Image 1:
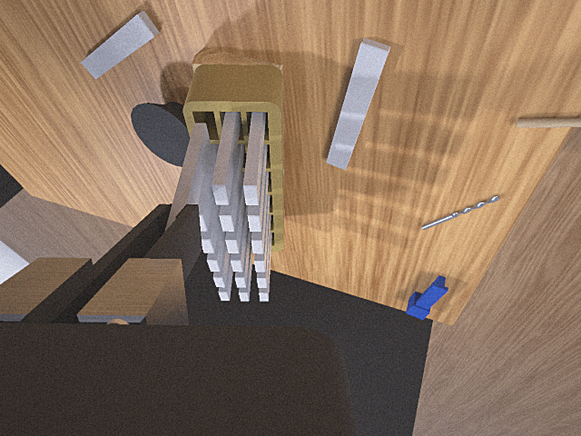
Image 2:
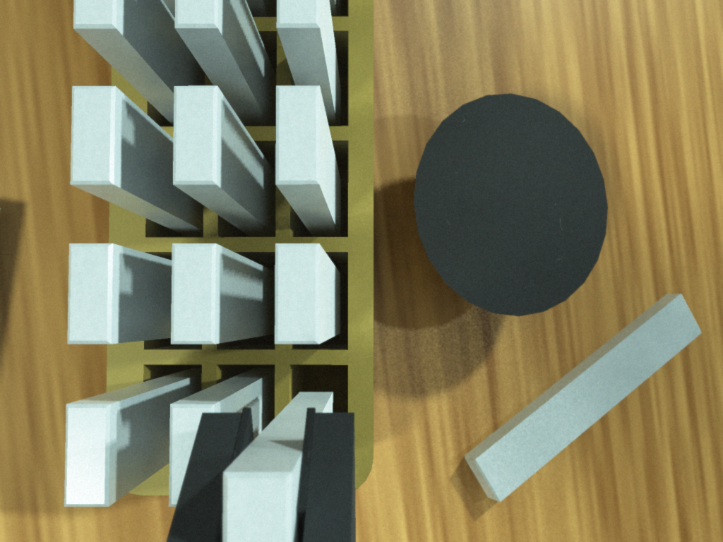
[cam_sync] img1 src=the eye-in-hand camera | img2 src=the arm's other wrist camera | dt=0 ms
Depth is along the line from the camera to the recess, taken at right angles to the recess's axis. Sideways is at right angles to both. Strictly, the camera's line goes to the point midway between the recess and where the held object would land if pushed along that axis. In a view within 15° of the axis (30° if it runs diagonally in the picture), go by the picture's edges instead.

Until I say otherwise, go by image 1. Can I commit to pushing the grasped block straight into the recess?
Yes. It's lined up and straight, so slide it straight in.
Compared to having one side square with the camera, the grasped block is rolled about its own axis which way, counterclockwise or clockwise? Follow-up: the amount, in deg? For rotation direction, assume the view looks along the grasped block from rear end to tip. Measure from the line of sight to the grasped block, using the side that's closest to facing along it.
21° counterclockwise
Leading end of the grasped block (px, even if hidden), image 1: (202, 133)
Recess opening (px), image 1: (206, 126)
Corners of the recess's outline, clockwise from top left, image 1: (191, 111), (213, 111), (219, 140), (199, 139)
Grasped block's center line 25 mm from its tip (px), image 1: (195, 164)
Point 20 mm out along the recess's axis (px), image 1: (200, 149)
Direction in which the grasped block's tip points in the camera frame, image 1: [0.01, -0.80, 0.59]
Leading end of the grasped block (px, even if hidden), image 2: (316, 429)
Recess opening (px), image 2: (318, 414)
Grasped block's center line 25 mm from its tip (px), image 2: (306, 449)
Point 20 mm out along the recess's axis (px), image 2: (312, 426)
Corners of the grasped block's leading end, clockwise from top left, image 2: (302, 394), (330, 394), (330, 464), (302, 464)
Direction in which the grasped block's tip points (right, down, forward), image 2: [0.01, 0.05, 1.00]
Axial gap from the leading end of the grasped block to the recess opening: 8.9 mm
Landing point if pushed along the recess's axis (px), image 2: (319, 423)
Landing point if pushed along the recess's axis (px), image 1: (205, 123)
